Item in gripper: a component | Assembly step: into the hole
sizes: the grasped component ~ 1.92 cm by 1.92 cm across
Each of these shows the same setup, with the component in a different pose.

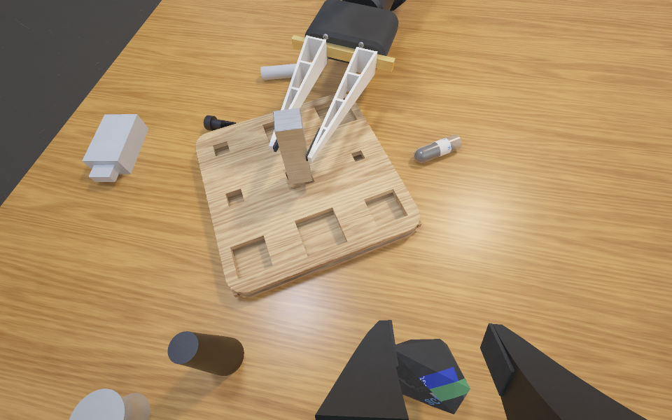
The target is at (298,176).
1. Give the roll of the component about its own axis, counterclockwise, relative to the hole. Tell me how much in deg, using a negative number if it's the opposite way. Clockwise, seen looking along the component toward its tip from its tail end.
-13

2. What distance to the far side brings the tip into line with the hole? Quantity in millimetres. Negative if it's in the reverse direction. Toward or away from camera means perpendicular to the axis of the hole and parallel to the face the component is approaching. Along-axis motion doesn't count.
5

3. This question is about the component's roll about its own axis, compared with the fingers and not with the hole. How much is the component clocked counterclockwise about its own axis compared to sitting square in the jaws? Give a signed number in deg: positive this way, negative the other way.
28

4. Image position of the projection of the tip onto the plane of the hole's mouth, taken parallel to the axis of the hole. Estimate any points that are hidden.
(301,180)

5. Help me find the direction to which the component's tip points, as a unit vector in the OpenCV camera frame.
[0.03, 0.47, 0.88]

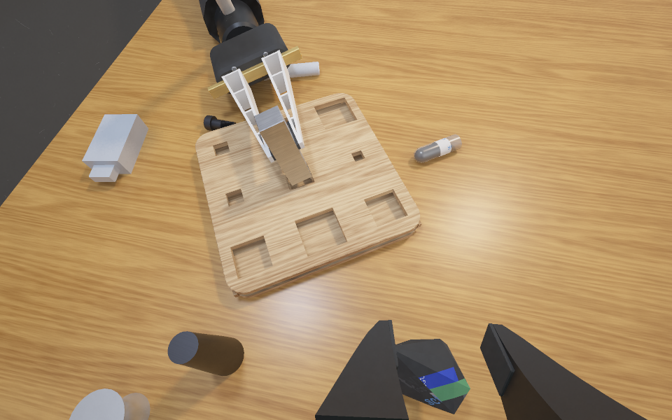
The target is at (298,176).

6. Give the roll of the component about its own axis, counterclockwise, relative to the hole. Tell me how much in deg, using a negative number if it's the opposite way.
0

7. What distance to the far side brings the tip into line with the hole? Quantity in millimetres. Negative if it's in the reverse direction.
2

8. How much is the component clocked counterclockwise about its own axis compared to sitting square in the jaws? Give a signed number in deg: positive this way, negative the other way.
0

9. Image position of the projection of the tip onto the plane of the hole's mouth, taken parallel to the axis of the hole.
(300,177)

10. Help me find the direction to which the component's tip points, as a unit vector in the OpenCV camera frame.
[0.24, 0.51, 0.83]

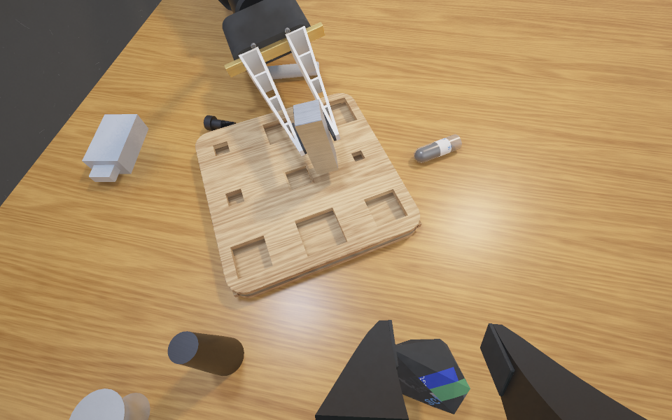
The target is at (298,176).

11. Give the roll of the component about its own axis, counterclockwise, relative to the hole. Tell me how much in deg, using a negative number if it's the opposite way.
-14

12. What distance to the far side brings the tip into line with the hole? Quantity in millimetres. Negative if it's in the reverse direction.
0

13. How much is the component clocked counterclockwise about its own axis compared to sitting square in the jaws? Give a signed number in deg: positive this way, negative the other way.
-14

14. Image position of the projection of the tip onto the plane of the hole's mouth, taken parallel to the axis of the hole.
(327,171)

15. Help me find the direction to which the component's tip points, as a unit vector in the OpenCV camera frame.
[0.18, 0.40, 0.90]

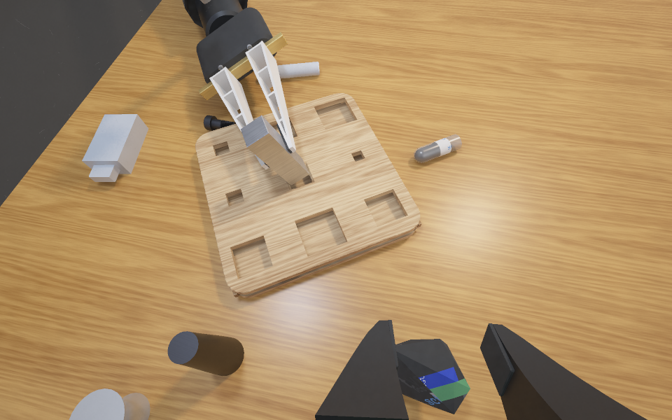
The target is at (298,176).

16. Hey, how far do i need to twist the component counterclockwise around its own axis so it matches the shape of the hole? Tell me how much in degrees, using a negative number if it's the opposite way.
-1

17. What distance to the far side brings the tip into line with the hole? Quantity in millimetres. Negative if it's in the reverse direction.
-2

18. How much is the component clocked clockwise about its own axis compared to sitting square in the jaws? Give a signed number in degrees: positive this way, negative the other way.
0

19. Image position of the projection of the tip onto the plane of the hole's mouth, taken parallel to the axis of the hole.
(297,174)

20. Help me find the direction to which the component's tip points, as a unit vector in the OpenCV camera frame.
[0.36, 0.35, 0.87]

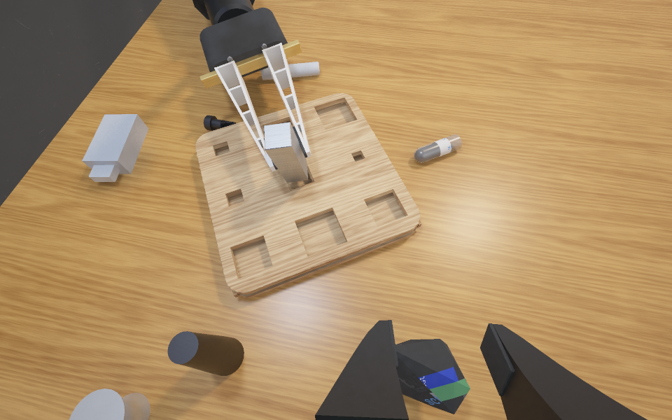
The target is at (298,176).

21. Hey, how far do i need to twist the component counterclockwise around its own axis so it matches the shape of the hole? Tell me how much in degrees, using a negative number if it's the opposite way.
16

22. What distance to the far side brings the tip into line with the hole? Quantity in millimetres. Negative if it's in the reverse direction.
-2

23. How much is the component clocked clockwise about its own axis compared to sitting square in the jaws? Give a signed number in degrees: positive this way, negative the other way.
17

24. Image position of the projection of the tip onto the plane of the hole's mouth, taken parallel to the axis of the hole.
(297,174)

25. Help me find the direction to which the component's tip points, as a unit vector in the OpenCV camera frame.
[0.09, 0.27, 0.96]

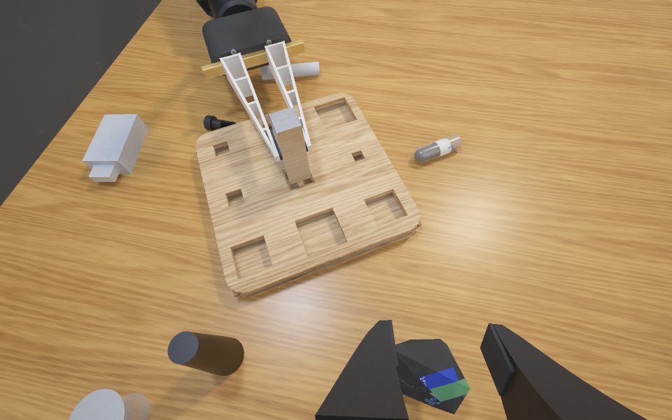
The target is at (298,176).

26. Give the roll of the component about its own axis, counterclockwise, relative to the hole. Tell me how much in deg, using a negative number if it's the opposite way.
0

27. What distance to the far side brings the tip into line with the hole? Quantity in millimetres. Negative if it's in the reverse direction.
0

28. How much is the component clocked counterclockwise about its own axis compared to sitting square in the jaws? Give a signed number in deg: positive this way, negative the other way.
0

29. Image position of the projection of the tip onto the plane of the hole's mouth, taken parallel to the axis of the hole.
(298,176)

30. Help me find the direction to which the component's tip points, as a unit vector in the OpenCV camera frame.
[0.03, 0.47, 0.88]
